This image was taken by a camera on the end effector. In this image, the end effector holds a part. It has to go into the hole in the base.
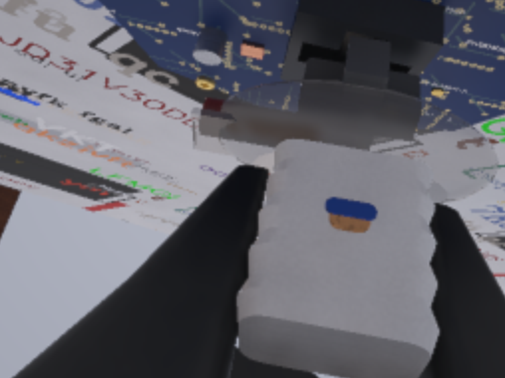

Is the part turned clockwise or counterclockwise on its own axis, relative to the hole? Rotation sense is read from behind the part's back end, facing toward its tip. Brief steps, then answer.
Across its tip, its midline runs from (309, 71) to (413, 88)
Matched to the hole, that would run from (310, 65) to (411, 93)
So it's rolled about 8° counterclockwise
=> Counterclockwise

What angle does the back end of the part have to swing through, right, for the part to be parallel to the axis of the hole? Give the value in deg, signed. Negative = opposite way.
0

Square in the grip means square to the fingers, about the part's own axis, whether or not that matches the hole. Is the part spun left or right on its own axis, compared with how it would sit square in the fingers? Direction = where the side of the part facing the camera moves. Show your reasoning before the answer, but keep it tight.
Across its tip, its midline runs from (309, 71) to (413, 88)
Square in the fingers, that would run from (310, 66) to (411, 93)
So it's rolled about 7° left
=> Left

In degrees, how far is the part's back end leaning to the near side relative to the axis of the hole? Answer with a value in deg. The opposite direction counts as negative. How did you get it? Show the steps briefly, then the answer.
If it were straight, the part would be seen about 62° from end-on
It's seen about 42° from end-on
Its back end leans 62 - 42 = 20° to the near side, so its tip points to the far side
=> 20
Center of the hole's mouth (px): (353, 63)
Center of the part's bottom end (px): (361, 79)
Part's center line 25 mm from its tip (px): (351, 165)
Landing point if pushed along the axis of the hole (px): (363, 63)
